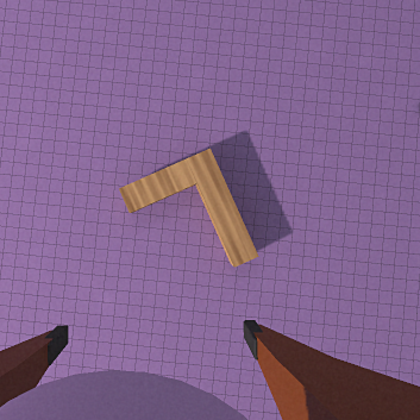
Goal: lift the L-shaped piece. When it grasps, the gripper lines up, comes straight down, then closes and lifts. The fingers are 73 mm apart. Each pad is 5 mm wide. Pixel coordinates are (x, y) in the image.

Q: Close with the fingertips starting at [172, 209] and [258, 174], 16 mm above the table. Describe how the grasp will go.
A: It's held firmly, and lifts cleanly.
